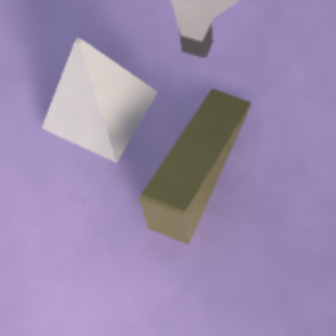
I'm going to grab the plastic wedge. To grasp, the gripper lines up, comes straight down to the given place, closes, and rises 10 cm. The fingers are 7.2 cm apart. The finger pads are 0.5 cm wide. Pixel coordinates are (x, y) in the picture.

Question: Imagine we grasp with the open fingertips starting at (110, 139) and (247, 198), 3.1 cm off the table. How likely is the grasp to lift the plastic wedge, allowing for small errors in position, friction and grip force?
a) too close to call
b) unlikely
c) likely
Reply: a
